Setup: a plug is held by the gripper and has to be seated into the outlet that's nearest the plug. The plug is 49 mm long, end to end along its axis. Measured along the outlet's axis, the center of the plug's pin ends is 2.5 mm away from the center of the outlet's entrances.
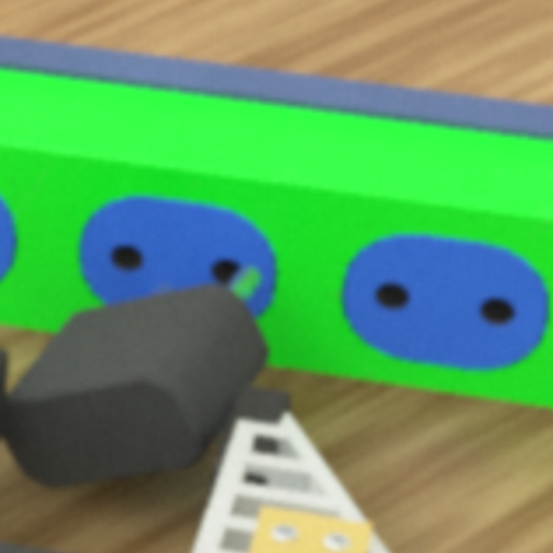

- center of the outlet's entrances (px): (177, 265)
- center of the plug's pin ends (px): (208, 283)
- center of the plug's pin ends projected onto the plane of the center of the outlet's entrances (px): (211, 275)
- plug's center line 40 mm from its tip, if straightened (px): (171, 421)
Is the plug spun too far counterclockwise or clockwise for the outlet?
Counterclockwise
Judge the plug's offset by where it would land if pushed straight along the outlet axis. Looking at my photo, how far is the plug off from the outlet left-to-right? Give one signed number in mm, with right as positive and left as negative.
+6.5 mm
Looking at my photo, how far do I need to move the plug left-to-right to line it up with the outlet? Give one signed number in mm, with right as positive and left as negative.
-6.5 mm
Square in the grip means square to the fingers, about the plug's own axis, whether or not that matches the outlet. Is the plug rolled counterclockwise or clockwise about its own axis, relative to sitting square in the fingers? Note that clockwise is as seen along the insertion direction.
counterclockwise
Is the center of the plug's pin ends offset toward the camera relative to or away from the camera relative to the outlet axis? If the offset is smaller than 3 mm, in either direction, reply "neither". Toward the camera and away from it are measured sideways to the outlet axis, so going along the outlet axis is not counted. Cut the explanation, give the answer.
neither
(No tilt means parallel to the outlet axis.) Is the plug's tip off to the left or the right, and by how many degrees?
The right, 14°
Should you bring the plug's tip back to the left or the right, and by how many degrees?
The left, 14°
